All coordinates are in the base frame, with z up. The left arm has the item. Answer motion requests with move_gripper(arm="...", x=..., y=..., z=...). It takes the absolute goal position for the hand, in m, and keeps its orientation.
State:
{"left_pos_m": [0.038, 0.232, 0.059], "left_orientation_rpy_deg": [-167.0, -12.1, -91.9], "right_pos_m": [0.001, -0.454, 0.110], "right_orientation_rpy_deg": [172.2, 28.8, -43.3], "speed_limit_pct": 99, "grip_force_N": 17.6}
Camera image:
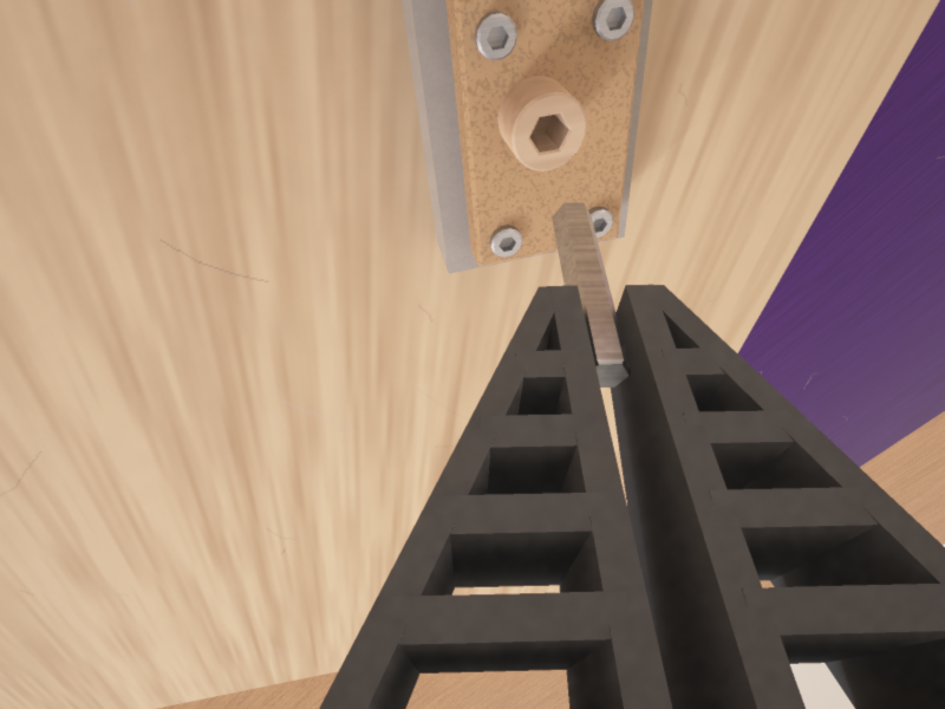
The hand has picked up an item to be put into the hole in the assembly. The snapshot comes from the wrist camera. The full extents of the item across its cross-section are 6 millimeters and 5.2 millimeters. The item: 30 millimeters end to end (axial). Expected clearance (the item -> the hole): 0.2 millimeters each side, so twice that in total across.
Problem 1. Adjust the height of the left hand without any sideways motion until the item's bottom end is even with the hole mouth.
move_gripper(arm="left", x=0.038, y=0.232, z=0.048)

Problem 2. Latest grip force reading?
17.6 N
